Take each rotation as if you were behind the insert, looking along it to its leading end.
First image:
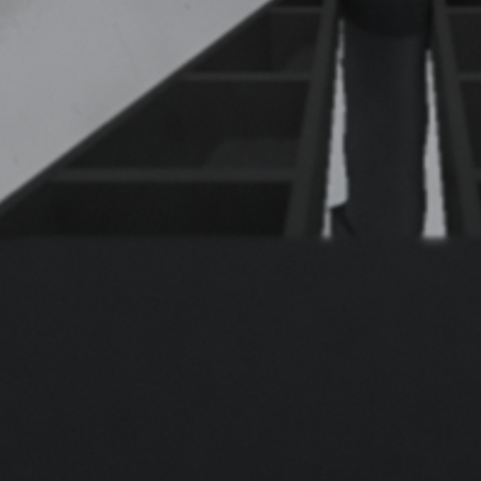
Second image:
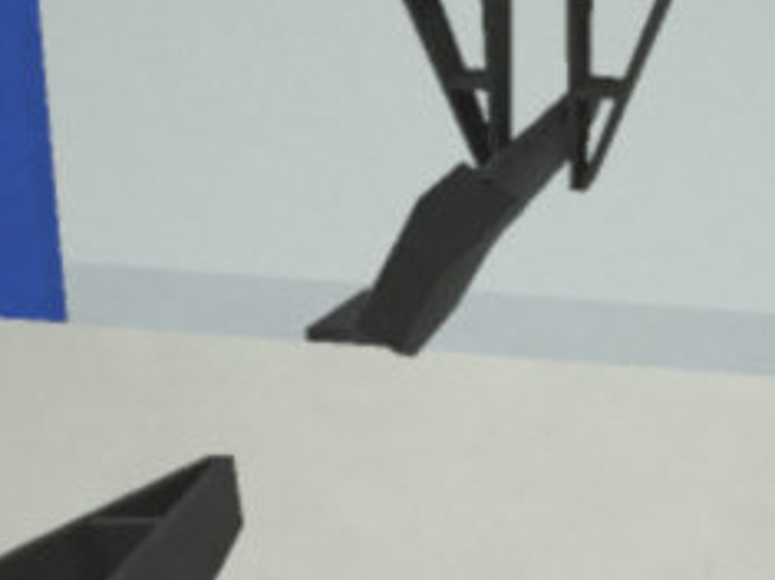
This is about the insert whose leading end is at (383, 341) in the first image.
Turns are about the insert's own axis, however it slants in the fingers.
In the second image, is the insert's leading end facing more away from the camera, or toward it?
toward

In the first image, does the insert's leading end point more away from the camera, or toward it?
away

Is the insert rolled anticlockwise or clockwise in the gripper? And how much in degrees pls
30° anticlockwise
